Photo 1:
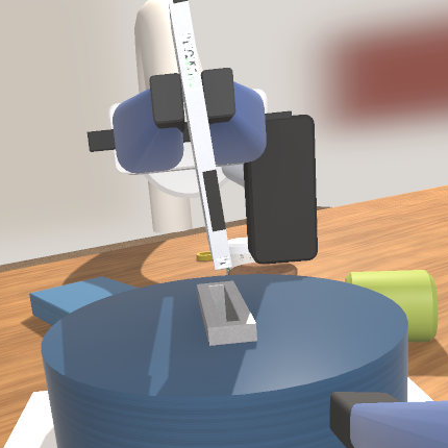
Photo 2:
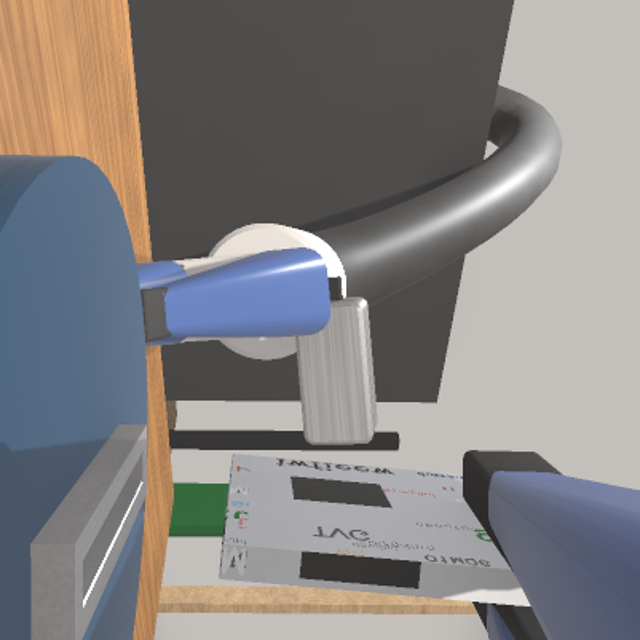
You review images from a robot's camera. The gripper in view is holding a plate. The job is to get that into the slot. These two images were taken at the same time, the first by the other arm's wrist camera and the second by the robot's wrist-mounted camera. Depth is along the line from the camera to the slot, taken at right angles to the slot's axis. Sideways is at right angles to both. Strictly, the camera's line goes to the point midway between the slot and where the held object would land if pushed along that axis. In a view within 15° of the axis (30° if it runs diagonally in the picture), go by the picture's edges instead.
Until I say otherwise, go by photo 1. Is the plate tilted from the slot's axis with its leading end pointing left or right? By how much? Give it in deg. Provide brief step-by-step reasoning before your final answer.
Leading end at [218, 253]
50 mm back along its center line: [187, 68]
If it were straight, that would be at [203, 66]
The difference has a component of 16.7 px left
At about 3.85 px/mm, that's 16.7 / 3.85 = 4.3 mm
Its back end leans asin(4.3 / 50) = 5° that way, so its leading end points right
Final answer: 5° right
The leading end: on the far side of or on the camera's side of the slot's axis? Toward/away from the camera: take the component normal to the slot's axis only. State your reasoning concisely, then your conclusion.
Photo 1: leading end at [218, 253], slot at [222, 301]
Photo 2: leading end at [226, 504], slot at [119, 513]
Let g be the gap along the axis, d the offset away from photo 1's camera, and s the offset to the right in photo 1
s ≈ 0.1 mm
In photo 1 it looks 13.4 mm out along the axis: 0.96 g + 0.28 d = 13.4
In photo 2 it looks 15.6 mm out along the axis: 0.98 g - 0.18 d - 0.06 s = 15.6
Solving: g = 15.2 mm, d = -4.1 mm
Final answer: Camera's side
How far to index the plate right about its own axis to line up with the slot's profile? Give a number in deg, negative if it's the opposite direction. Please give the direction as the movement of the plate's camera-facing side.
2
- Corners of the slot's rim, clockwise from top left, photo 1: [208, 285], [223, 284], [239, 320], [220, 322]
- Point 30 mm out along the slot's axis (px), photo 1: [214, 199]
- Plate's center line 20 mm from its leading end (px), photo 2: [360, 516]
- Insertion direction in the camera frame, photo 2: [-1.00, -0.01, 0.00]
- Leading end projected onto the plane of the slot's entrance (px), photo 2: [124, 504]
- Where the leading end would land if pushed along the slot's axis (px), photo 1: [222, 304]
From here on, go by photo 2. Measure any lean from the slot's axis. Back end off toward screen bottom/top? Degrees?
Toward screen bottom, 4°
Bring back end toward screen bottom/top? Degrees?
Toward screen top, 4°
